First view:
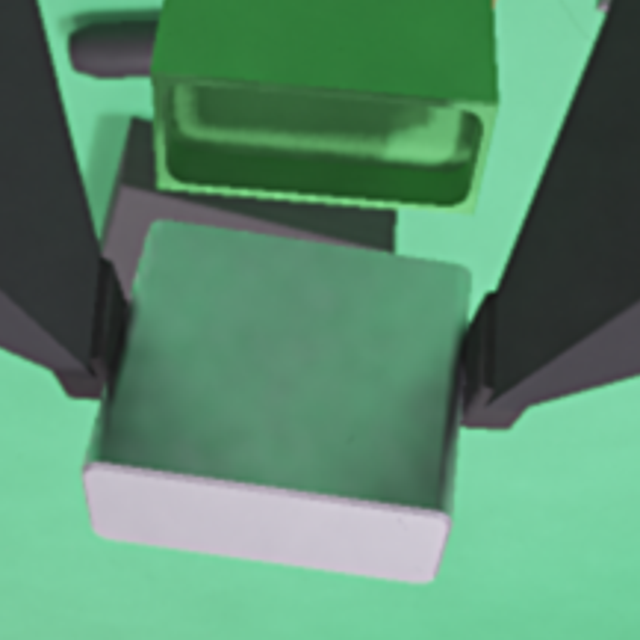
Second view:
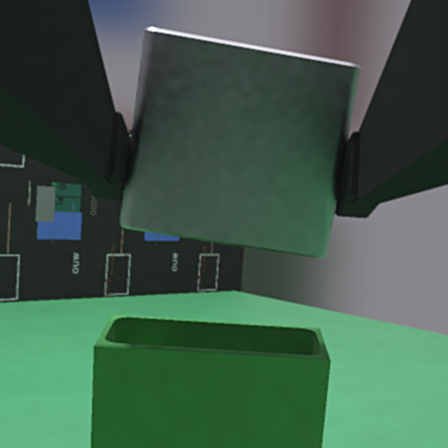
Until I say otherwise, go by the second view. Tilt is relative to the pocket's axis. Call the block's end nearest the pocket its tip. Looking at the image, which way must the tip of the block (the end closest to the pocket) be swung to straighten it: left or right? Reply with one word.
right

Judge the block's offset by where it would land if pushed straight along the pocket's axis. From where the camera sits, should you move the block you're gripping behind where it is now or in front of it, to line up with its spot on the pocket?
In front
